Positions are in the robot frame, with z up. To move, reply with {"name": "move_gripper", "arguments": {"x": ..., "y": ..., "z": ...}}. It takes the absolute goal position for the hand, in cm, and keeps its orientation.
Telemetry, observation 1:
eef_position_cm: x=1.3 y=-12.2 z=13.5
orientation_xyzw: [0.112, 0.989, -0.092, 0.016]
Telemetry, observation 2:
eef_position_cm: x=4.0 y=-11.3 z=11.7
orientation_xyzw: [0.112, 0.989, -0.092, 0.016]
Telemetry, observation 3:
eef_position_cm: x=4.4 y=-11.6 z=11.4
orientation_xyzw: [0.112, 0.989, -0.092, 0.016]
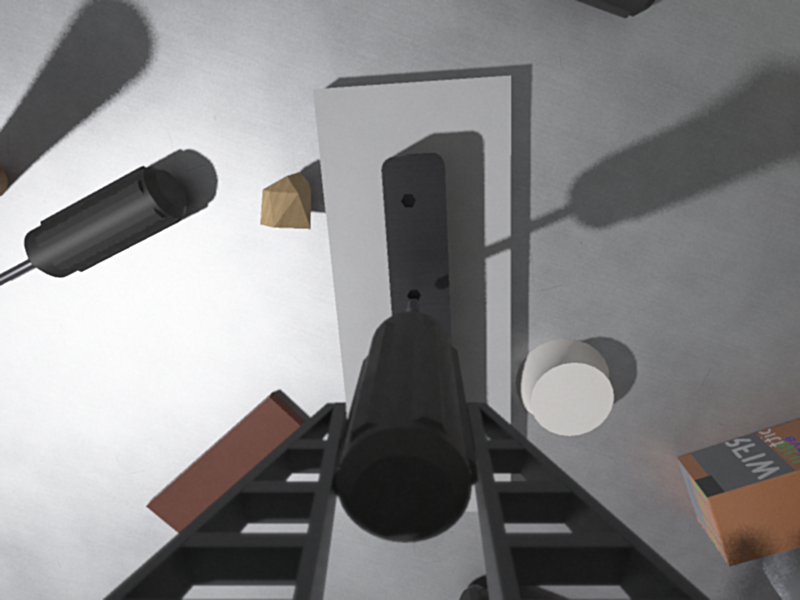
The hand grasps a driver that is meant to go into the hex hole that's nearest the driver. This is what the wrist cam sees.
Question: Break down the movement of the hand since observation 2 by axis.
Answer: x=0.4 y=-0.3 z=-0.3
